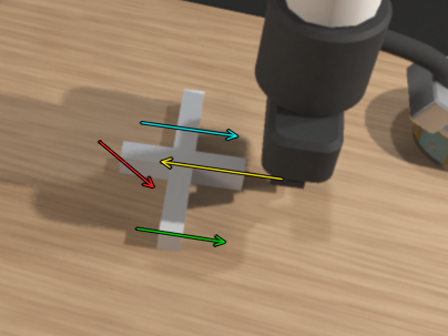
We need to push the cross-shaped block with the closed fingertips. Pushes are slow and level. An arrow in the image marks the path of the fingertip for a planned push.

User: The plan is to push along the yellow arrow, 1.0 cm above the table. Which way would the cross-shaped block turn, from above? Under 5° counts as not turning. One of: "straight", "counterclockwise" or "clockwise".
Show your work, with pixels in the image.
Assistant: The push goes from (282, 179) to (162, 161).
In the image, it goes mostly left.
The center of mass is at (182, 165).
The push's line passes through the center of mass.
Pushing left, through the center of mass, slides it with almost no turn.
Answer: straight
